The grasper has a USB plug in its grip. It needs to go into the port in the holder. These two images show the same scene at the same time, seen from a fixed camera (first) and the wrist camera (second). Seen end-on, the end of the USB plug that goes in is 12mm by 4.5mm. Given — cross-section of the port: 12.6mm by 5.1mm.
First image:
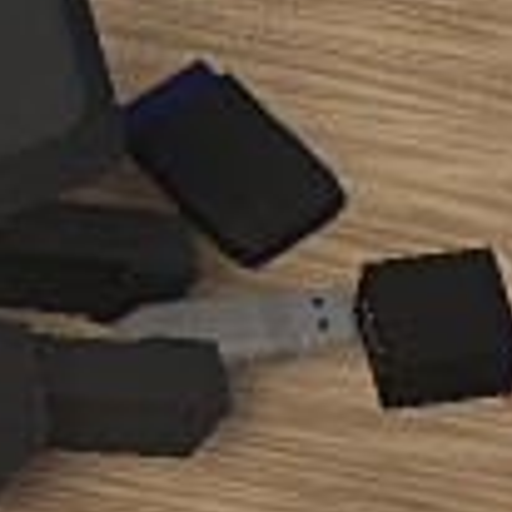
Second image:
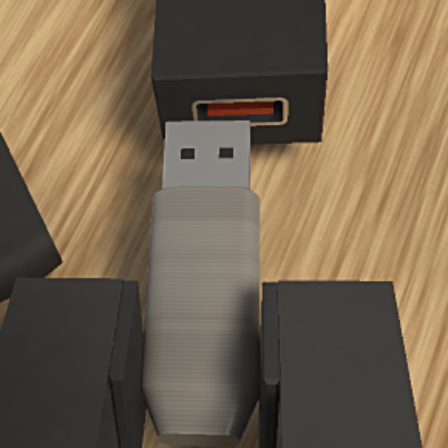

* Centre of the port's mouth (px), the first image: (371, 336)
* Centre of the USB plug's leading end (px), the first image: (347, 316)
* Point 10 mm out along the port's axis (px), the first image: (322, 343)
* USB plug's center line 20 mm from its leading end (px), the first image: (249, 328)
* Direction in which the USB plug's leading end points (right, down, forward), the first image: [0.99, -0.11, 0.09]
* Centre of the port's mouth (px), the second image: (240, 112)
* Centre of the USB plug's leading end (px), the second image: (208, 129)
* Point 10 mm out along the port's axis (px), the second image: (239, 170)
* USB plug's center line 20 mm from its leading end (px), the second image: (204, 251)
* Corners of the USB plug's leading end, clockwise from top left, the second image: (165, 120), (250, 119), (250, 138), (168, 139)
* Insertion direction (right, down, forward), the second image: [0.06, -0.90, 0.43]
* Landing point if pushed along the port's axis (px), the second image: (209, 107)
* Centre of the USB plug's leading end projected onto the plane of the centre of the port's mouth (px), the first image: (367, 313)

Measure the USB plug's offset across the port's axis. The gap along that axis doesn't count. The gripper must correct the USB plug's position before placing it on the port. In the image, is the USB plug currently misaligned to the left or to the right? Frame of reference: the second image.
To the left

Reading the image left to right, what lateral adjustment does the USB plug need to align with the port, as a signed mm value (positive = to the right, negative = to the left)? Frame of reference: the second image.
+4.5 mm

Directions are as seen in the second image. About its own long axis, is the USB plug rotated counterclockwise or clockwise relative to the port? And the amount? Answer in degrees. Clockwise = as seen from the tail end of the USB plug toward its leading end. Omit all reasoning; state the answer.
2° clockwise

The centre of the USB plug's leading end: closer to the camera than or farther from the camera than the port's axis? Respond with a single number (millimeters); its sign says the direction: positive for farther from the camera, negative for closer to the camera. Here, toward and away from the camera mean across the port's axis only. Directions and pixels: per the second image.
-1.3

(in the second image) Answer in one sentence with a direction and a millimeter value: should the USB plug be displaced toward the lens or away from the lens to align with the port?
It should be displaced 1.3 mm away from the lens.

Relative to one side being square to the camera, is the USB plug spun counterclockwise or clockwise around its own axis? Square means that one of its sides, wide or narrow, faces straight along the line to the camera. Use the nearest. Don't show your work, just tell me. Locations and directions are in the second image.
Counterclockwise

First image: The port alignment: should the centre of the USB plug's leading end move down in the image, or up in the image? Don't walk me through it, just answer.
Down
